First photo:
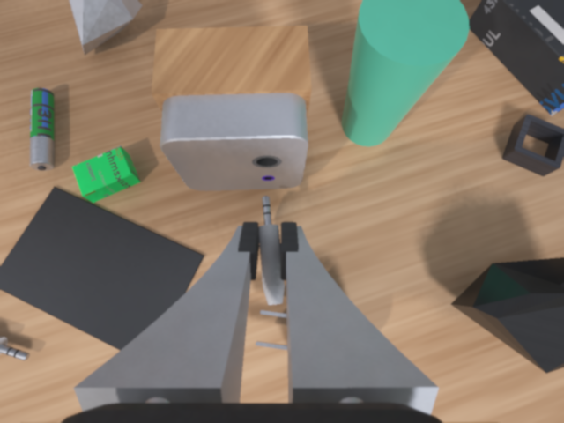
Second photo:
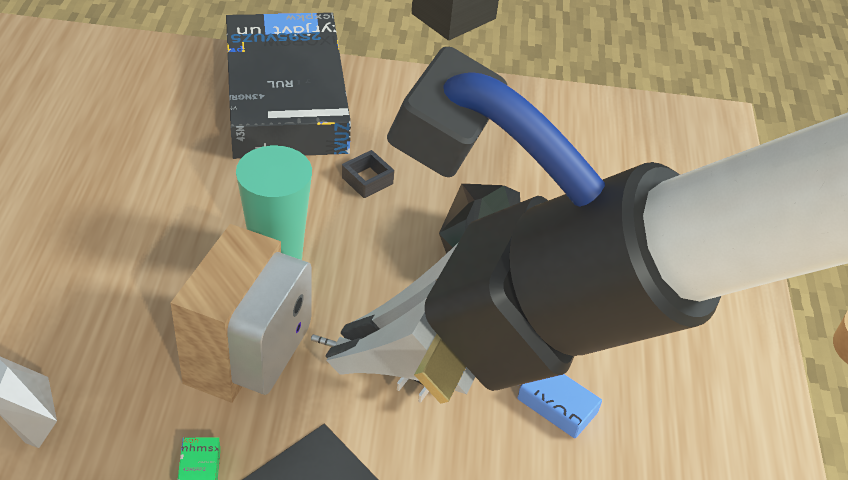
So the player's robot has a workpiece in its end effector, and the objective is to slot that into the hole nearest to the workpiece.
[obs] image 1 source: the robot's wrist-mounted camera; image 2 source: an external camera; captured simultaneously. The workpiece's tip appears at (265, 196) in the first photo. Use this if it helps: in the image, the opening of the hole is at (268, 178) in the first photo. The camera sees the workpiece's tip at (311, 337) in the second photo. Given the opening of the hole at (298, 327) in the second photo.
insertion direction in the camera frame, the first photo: [-0.04, -0.96, 0.28]
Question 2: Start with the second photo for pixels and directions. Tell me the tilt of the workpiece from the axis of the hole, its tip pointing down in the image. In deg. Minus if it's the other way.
2.5
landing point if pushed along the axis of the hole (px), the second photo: (297, 331)
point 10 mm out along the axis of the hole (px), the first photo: (268, 199)
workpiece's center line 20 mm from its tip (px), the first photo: (269, 240)
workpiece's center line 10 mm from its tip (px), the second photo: (330, 343)
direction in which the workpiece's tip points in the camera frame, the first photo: [-0.10, -0.96, 0.27]
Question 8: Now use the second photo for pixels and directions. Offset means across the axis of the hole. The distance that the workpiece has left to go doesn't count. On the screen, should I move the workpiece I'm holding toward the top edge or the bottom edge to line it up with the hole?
top
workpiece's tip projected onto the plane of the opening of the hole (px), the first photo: (265, 179)
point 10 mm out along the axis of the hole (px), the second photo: (316, 334)
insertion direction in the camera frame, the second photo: [-0.93, -0.31, 0.20]
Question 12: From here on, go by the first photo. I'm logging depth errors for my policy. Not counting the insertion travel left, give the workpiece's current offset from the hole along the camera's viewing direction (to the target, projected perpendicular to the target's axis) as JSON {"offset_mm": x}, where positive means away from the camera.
{"offset_mm": 1.9}
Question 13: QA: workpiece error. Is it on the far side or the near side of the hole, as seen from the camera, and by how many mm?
Far side, 1.9 mm
